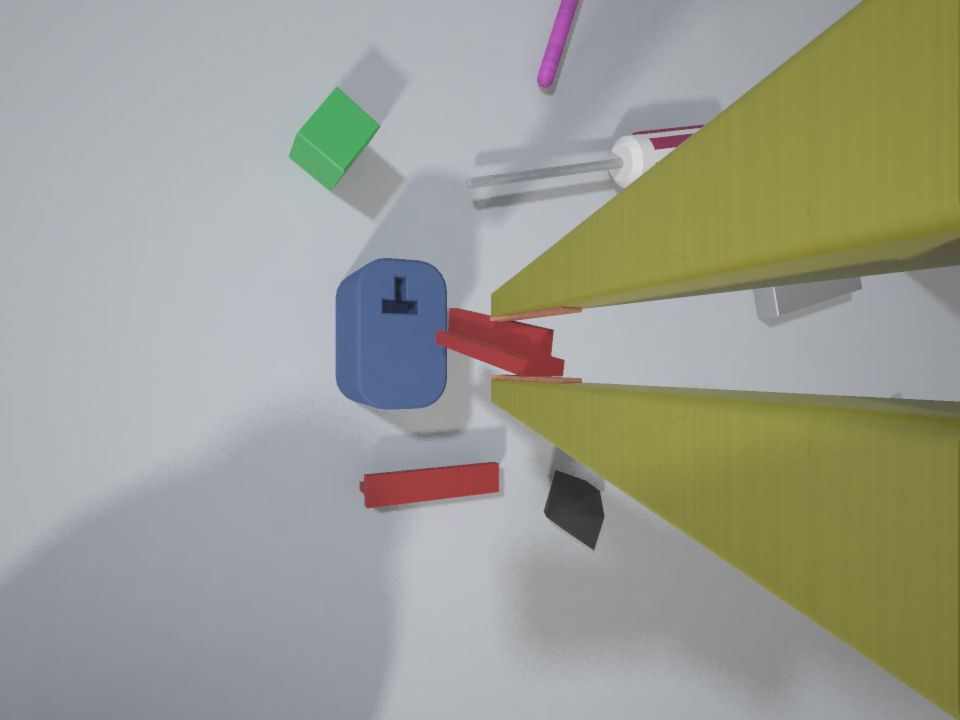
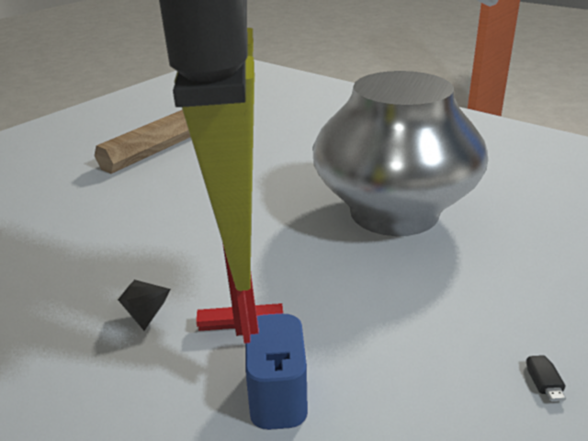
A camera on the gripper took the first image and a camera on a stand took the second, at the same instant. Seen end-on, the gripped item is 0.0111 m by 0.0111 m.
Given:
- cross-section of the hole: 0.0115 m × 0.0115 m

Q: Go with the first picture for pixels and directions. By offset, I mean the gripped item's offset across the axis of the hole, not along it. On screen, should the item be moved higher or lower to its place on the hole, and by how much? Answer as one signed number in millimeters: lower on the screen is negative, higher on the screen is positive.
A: +13.0 mm

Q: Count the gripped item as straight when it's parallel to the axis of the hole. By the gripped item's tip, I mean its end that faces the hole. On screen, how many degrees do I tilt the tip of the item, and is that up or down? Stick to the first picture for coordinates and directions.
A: 10.5°, down

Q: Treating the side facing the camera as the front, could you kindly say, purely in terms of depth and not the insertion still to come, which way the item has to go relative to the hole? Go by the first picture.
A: Toward the front
